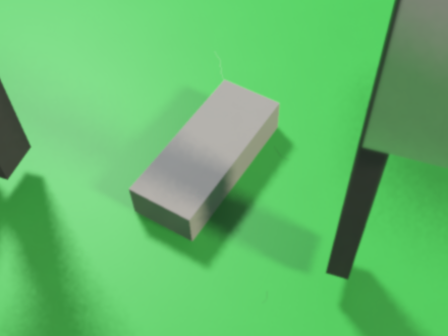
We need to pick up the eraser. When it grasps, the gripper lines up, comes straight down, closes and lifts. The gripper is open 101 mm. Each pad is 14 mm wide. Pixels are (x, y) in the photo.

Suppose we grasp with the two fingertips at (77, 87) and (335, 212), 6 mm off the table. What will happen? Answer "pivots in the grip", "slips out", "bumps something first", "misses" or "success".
success
